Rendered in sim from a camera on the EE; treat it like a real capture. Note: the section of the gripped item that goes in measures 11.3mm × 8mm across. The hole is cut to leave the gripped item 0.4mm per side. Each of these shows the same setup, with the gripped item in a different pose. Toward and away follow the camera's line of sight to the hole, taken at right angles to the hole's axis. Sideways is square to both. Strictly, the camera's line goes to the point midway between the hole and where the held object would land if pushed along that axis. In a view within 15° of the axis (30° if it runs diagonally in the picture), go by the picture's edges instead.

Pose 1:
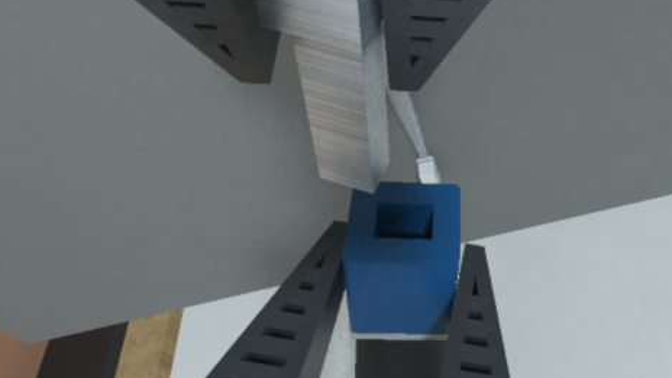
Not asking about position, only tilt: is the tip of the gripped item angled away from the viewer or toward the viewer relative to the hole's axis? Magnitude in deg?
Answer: Away, 5 degrees
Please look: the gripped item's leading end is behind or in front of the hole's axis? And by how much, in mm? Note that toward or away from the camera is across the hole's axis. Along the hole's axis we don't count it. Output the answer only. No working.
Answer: Behind, 5 mm
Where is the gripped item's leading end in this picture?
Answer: (355,170)

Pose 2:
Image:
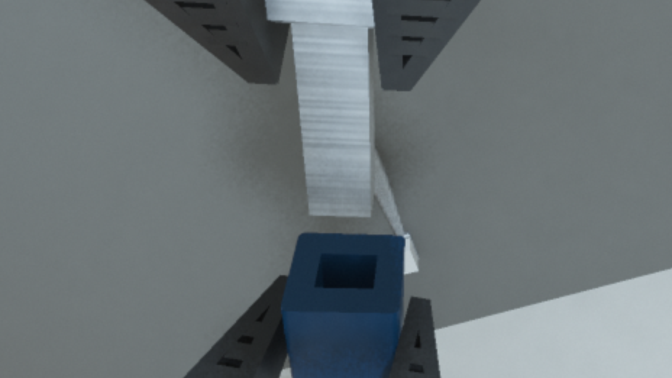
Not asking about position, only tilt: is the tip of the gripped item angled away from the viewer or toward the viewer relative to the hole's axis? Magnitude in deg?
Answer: 0 degrees
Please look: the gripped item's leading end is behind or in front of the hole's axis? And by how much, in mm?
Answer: 0 mm
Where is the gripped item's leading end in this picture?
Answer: (343,201)

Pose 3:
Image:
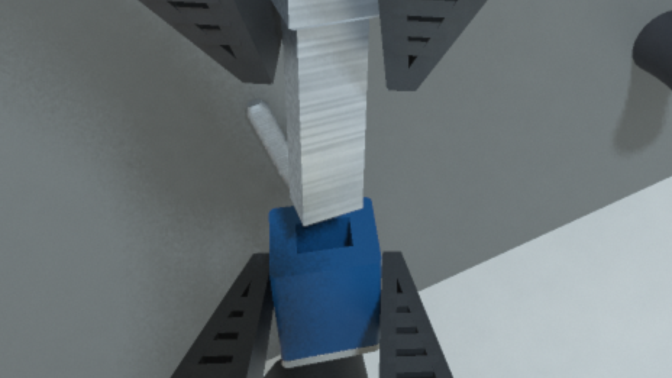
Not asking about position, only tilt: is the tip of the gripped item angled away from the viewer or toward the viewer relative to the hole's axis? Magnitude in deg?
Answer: Toward, 1 degree
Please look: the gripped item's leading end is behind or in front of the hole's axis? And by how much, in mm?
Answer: In front, 12 mm
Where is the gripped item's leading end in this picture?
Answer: (326,204)

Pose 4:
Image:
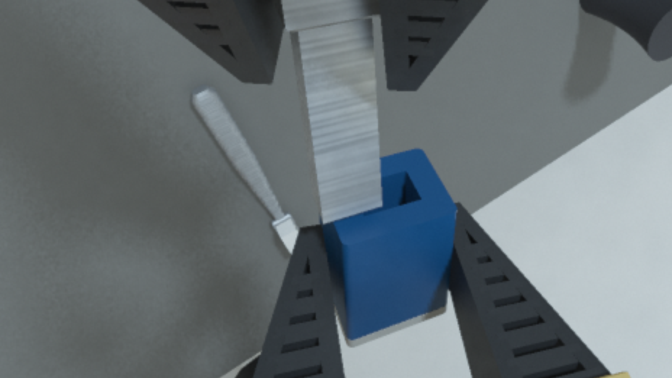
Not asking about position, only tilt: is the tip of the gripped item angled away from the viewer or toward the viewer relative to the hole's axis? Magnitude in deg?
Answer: Toward, 1 degree
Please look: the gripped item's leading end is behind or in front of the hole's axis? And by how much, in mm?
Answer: In front, 4 mm
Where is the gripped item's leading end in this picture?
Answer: (347,201)

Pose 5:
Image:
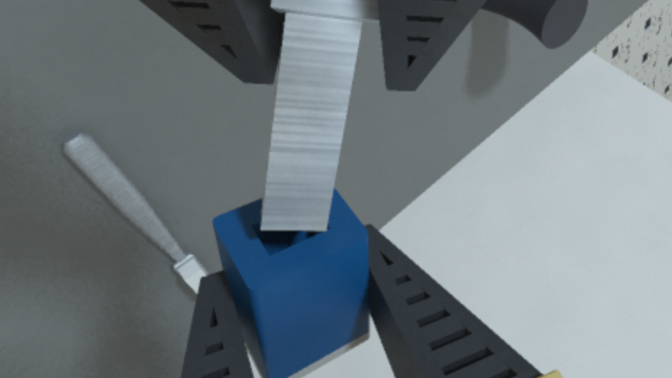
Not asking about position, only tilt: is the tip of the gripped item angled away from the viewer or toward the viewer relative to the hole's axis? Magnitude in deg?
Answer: Toward, 5 degrees
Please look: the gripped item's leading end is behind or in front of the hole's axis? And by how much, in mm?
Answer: In front, 2 mm
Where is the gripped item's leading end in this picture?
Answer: (293,217)

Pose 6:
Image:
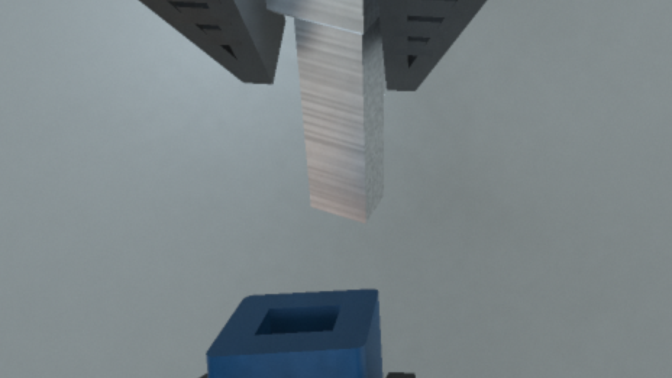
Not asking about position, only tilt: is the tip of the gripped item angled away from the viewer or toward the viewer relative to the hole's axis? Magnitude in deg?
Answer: Away, 29 degrees
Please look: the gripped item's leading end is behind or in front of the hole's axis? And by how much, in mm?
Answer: Behind, 20 mm
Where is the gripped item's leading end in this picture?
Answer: (348,202)

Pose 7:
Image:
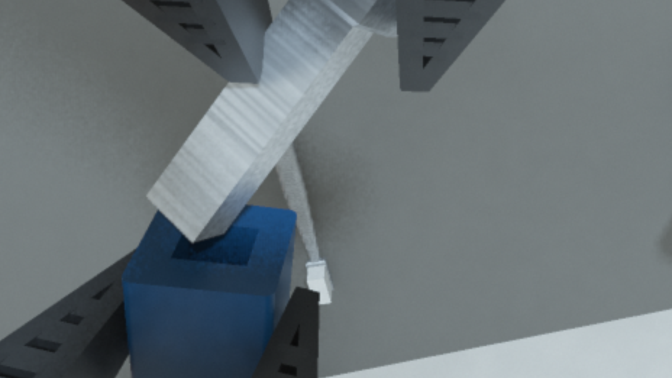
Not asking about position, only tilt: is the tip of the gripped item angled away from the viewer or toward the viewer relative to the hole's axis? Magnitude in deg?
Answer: Toward, 10 degrees
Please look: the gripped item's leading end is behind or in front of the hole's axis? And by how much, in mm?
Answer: Behind, 2 mm
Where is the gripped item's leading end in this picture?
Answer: (184,217)

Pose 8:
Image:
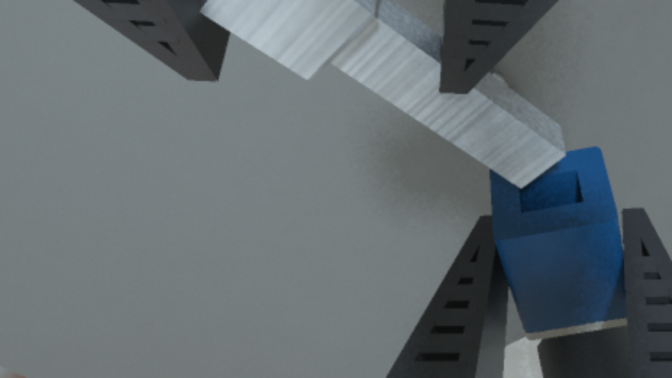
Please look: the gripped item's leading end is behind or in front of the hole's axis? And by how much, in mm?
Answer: 0 mm
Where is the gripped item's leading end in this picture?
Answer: (542,157)
